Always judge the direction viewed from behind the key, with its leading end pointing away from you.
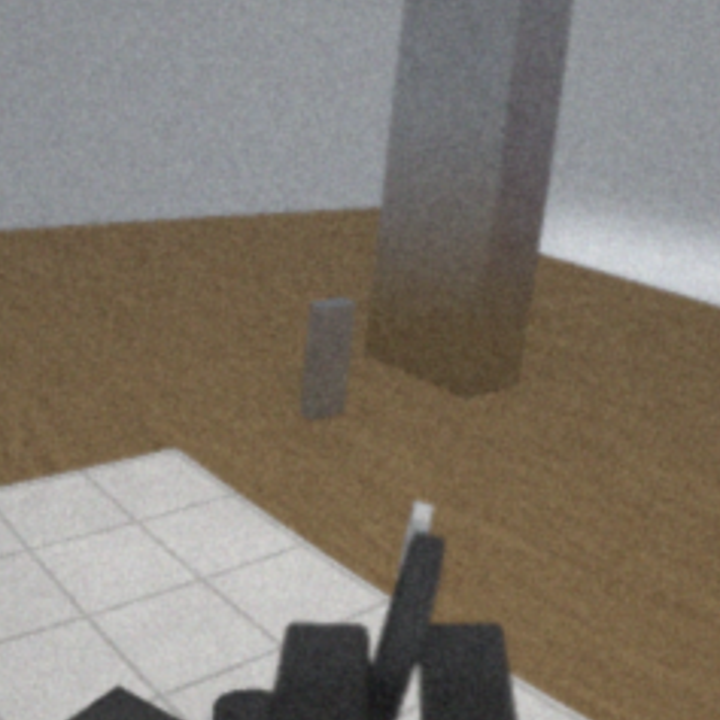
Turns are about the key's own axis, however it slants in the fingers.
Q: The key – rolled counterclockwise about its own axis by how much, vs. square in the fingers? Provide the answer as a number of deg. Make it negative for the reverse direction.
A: -16
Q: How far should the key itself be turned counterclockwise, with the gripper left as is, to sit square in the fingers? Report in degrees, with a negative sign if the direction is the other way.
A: 16
